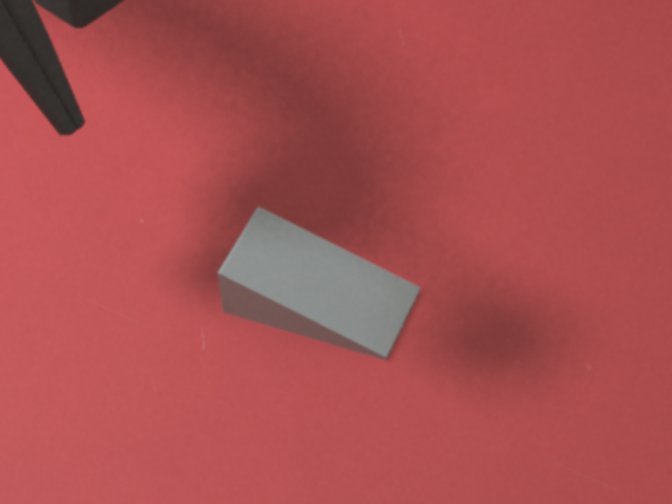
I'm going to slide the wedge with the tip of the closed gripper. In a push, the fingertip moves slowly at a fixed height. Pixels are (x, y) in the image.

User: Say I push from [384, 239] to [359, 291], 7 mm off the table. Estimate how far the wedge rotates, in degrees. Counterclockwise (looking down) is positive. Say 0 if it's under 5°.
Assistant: -23
